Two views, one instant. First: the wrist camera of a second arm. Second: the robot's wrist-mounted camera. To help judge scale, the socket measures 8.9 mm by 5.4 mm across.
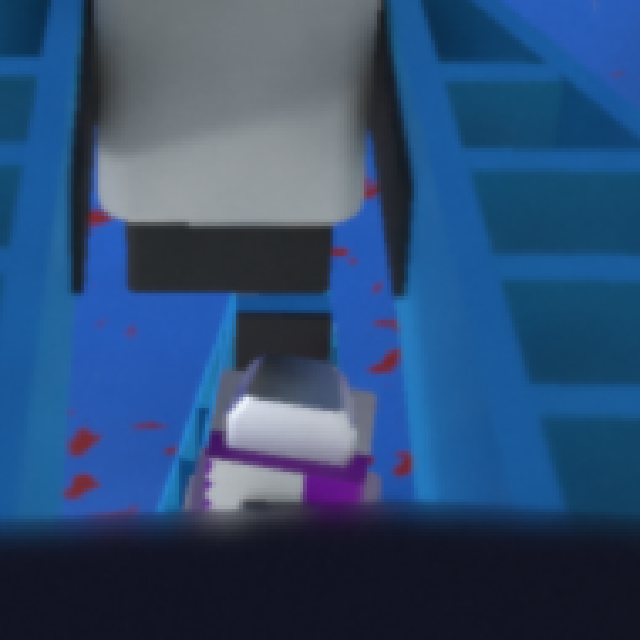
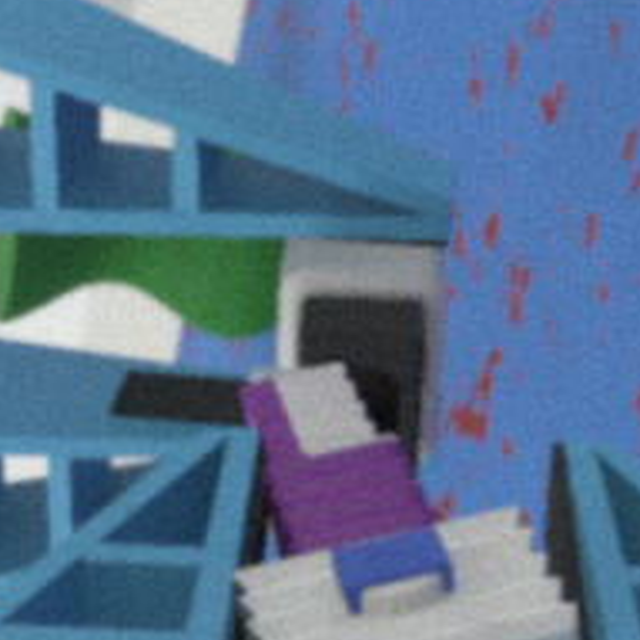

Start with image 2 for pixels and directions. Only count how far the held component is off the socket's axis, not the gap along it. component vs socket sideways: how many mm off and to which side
4.6 mm, left

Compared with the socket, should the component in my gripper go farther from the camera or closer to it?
It should go farther from the camera.

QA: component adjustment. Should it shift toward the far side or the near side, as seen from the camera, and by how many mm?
Far side, 4.1 mm

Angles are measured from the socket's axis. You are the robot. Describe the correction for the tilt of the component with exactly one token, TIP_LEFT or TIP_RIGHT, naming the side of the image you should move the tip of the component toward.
TIP_RIGHT

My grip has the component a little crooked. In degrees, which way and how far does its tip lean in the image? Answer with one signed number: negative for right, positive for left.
14°

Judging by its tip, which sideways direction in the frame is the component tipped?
Left

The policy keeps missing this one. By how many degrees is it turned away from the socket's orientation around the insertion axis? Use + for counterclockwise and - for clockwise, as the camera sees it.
10°
